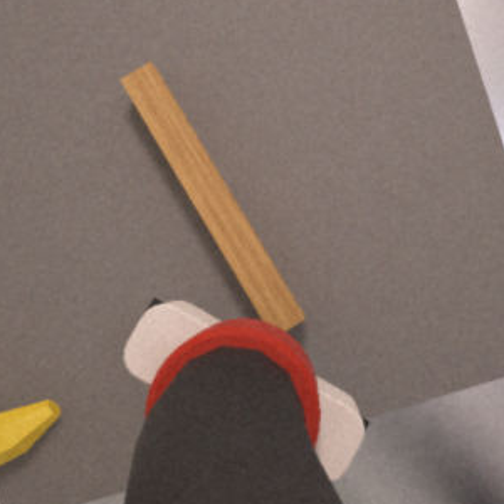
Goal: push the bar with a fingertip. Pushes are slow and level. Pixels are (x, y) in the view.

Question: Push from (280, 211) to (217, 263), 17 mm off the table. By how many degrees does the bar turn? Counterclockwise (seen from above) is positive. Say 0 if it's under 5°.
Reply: -24
